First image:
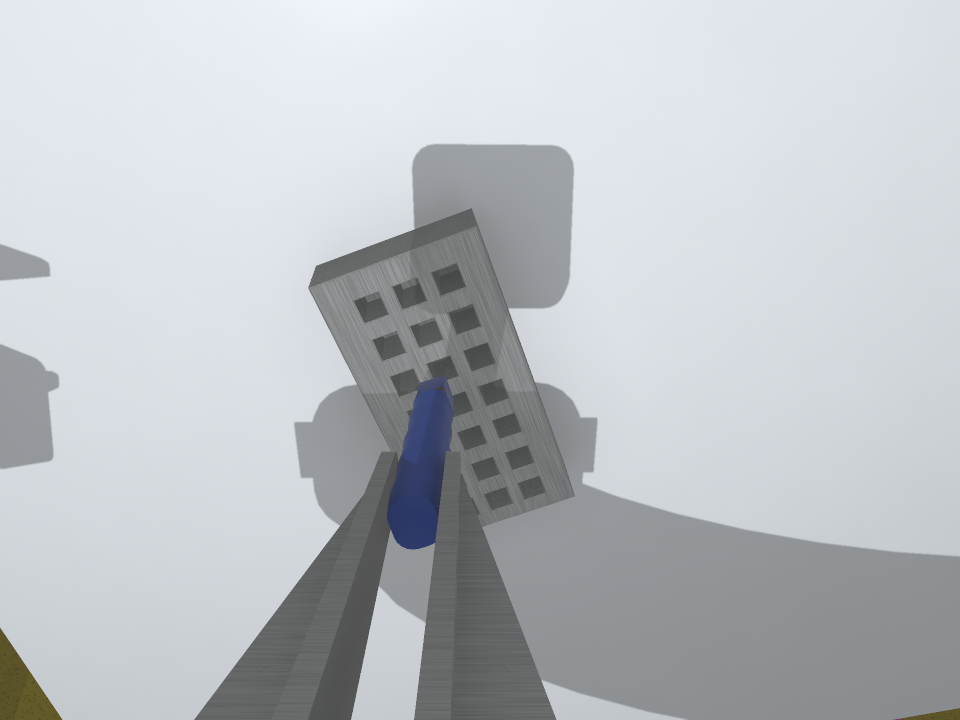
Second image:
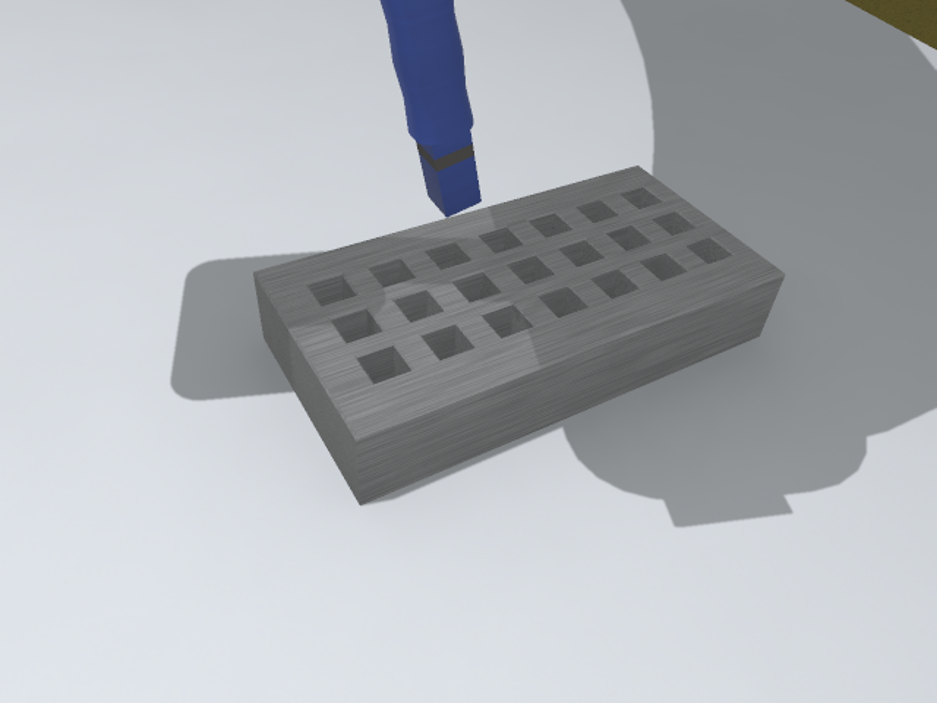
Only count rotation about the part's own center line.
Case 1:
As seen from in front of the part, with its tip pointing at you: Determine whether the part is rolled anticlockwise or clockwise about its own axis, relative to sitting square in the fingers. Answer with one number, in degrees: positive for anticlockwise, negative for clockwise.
-18
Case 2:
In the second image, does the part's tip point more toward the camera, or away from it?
away
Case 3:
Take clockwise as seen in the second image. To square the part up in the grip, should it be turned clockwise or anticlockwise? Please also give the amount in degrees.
clockwise, 18°
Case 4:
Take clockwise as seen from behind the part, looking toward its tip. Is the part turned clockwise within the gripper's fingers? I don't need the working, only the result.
no
